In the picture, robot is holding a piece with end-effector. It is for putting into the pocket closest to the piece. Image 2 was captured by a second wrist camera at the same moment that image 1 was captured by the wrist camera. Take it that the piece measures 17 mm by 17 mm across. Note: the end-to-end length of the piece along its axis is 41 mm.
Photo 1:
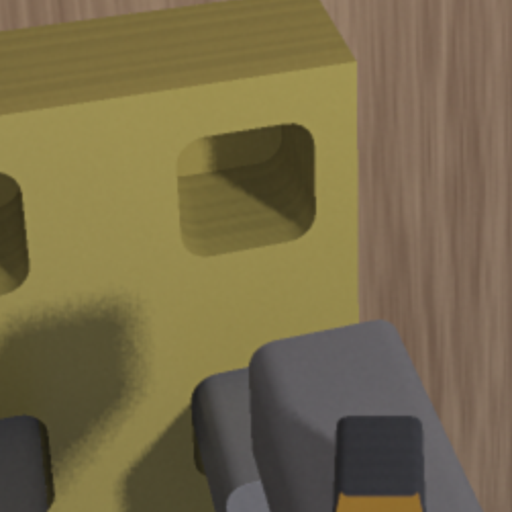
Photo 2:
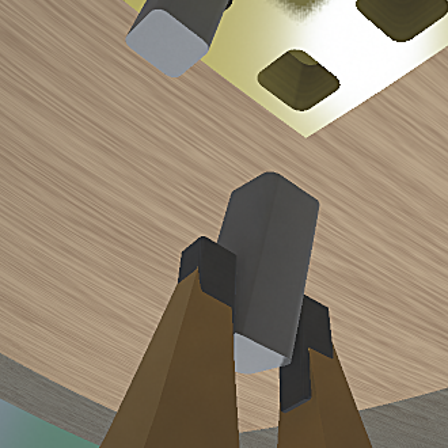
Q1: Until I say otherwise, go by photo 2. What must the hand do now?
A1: It's lined up and straight, so guide it straight in.

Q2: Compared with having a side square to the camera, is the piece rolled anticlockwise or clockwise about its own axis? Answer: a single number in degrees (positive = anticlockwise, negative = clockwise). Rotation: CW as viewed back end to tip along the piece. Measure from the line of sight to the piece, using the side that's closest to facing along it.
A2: -34

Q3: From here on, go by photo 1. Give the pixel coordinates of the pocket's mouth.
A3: (247, 190)

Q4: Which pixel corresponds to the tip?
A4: (325, 392)

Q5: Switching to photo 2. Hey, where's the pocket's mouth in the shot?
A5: (298, 81)

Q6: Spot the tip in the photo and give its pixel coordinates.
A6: (274, 199)

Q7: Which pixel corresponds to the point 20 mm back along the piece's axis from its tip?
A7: (258, 269)

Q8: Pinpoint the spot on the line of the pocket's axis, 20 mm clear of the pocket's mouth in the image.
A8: (286, 132)

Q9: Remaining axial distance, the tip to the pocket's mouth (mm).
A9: 41.9 mm

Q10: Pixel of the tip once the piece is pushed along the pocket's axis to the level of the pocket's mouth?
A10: (301, 82)

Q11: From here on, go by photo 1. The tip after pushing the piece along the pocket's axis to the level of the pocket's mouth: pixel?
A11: (246, 185)

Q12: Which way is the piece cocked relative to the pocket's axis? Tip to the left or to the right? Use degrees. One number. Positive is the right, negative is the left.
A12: 0
